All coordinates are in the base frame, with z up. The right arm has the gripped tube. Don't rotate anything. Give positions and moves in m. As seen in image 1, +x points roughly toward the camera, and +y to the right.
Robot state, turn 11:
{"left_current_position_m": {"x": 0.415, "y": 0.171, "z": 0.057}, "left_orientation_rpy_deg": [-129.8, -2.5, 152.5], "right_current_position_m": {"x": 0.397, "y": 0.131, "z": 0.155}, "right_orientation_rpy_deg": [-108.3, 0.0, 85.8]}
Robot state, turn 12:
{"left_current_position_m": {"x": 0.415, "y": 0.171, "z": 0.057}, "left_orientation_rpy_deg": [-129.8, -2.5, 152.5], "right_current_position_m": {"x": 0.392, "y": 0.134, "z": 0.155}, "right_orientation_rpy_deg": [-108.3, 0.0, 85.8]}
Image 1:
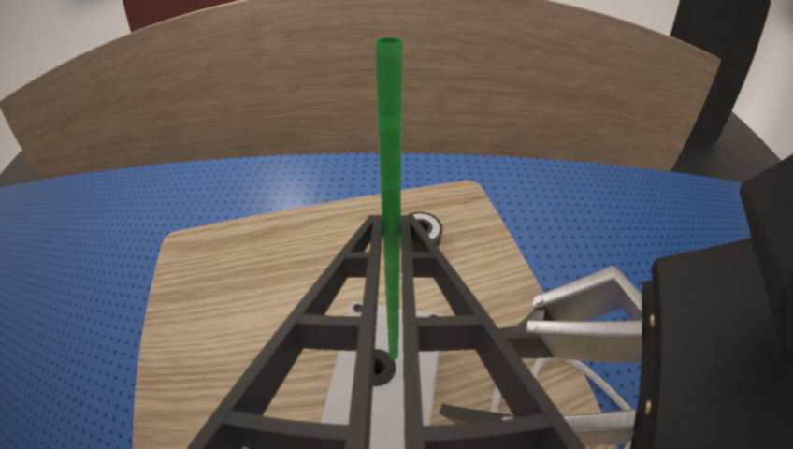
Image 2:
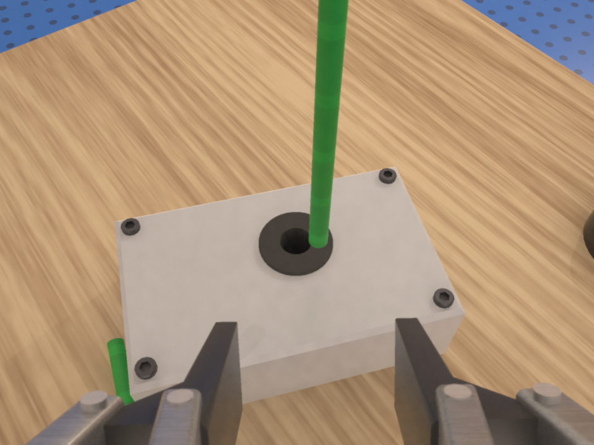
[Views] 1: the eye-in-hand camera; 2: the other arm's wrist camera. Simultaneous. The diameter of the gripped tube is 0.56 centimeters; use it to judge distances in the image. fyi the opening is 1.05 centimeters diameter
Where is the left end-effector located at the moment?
{"x": 0.415, "y": 0.171, "z": 0.057}
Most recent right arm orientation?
[-108.3, 0.0, 85.8]
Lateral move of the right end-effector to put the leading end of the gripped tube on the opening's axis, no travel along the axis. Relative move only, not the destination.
{"x": 0.002, "y": -0.011, "z": 0.000}
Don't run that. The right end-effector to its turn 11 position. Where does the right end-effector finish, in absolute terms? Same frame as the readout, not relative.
{"x": 0.397, "y": 0.131, "z": 0.155}
